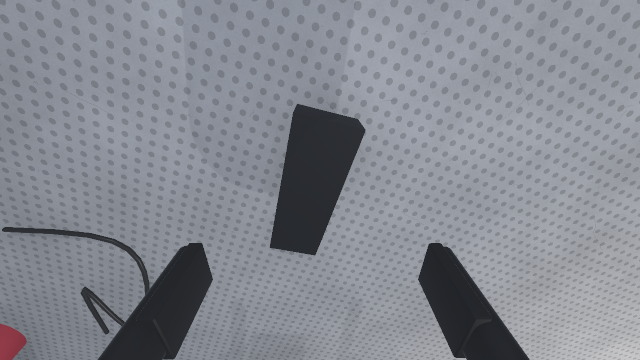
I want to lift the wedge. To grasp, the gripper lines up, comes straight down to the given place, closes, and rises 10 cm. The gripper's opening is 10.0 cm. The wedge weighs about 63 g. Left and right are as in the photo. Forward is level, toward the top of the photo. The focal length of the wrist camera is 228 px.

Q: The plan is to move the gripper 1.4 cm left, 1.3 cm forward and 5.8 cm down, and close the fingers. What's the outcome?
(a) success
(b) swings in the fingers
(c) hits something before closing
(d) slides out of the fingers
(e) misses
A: a
